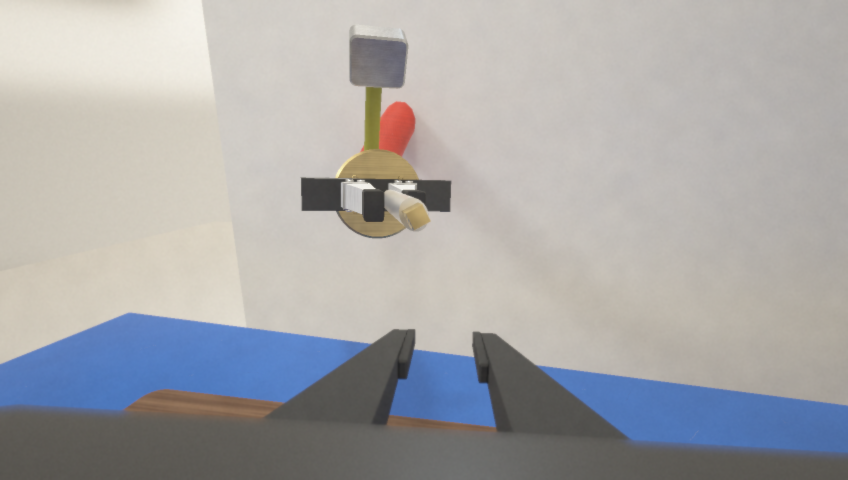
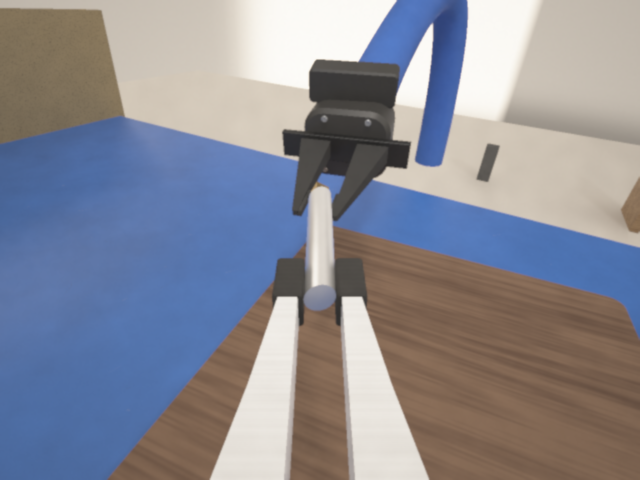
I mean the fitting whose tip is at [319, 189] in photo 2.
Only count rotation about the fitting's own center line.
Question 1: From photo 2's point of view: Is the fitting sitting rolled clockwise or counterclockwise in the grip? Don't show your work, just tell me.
clockwise
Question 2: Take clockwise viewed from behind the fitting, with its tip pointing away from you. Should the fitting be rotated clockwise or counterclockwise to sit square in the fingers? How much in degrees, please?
counterclockwise, 28°
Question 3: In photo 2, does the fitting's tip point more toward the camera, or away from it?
away
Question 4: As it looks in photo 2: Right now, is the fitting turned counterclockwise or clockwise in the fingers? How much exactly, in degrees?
clockwise, 28°
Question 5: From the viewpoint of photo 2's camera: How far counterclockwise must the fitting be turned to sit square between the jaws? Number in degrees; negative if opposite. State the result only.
28
